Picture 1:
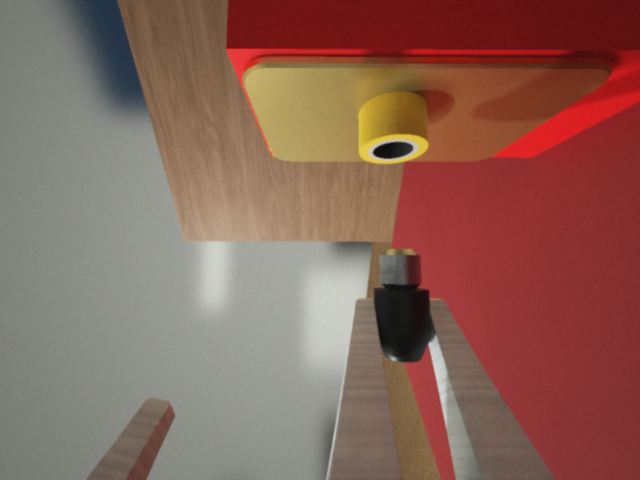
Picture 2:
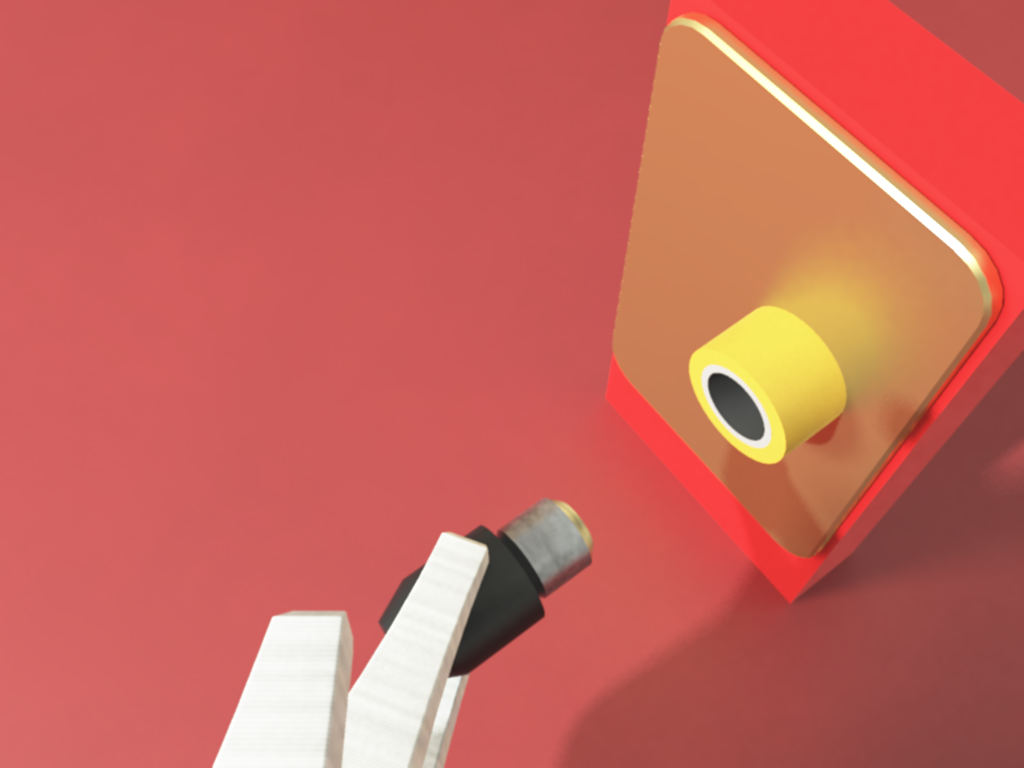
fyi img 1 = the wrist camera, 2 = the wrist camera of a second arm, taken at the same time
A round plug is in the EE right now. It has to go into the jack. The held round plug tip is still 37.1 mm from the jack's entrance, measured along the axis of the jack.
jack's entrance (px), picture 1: (392, 150)
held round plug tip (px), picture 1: (399, 249)
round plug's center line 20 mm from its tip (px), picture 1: (401, 306)
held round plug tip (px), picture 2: (575, 524)
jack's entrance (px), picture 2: (735, 406)
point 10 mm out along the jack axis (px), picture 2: (694, 436)
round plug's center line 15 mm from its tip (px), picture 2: (506, 574)
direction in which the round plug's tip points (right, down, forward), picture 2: [0.80, -0.53, 0.29]
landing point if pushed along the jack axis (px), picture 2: (733, 409)
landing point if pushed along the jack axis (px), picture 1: (396, 150)
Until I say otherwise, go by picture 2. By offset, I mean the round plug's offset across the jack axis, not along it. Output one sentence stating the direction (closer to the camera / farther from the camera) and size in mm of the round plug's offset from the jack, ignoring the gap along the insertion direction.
The round plug is 1.4 mm farther from the camera.
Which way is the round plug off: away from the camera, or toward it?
away
